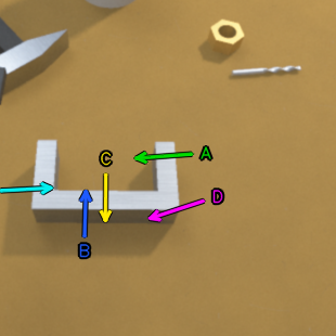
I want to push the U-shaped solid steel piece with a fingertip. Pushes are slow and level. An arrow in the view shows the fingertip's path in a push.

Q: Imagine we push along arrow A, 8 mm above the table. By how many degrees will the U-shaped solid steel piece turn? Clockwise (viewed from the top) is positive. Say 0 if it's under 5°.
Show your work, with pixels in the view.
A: The push goes from [191, 154] to [136, 158].
In the view, it goes mostly left.
The center of mass is at [105, 192].
The push's line passes above the center of mass.
Pushing left, above the center of mass, turns it counterclockwise.
Answer: -13
